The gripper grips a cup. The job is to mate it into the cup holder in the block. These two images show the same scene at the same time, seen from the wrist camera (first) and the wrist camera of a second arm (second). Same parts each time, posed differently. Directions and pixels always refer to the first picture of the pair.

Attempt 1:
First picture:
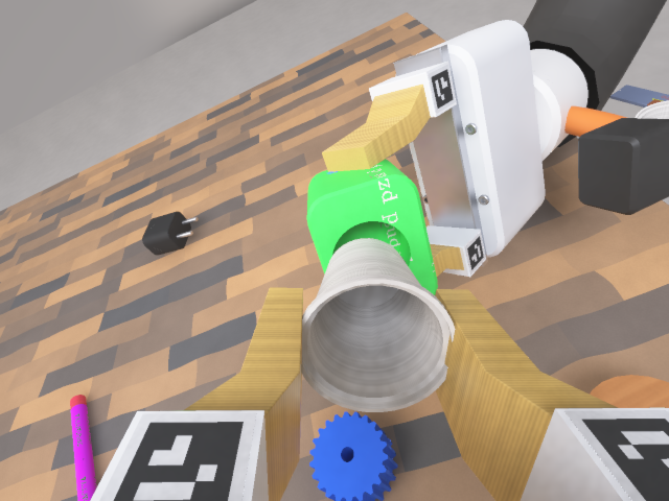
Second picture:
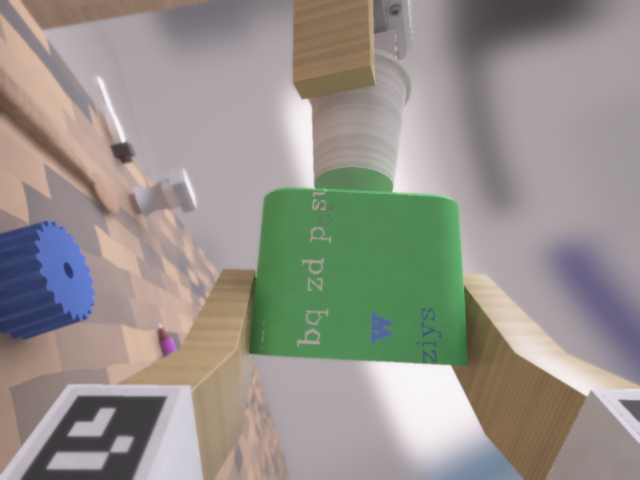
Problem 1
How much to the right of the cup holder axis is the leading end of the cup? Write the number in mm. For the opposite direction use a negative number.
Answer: -3.3
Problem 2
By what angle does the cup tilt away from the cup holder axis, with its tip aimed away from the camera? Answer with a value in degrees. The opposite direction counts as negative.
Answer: 2
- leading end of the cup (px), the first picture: [365, 274]

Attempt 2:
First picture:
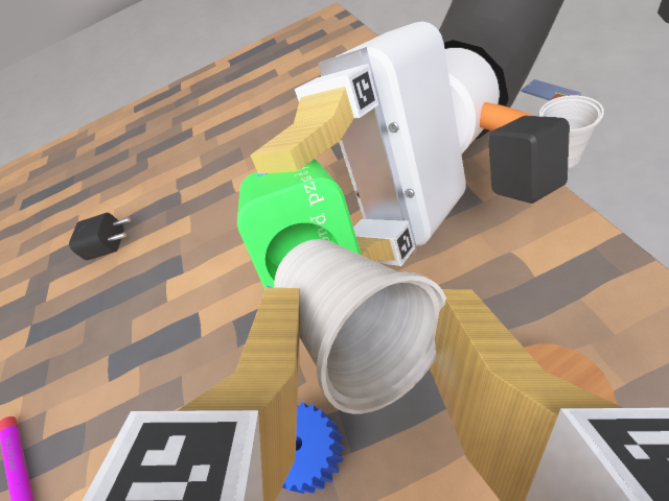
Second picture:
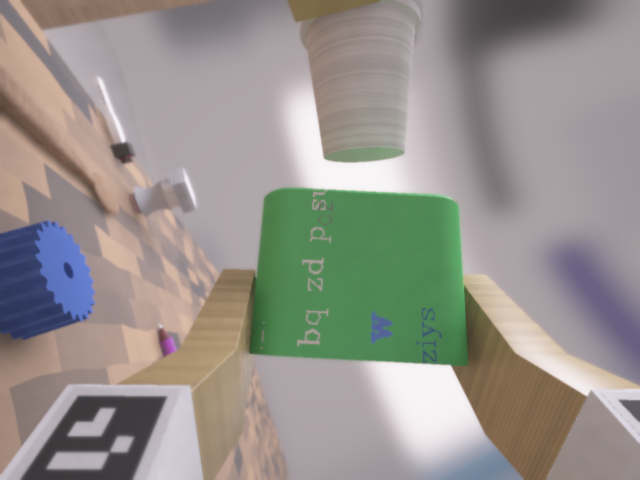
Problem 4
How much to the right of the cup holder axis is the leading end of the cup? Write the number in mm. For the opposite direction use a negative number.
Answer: 0.8
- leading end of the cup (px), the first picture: [312, 277]
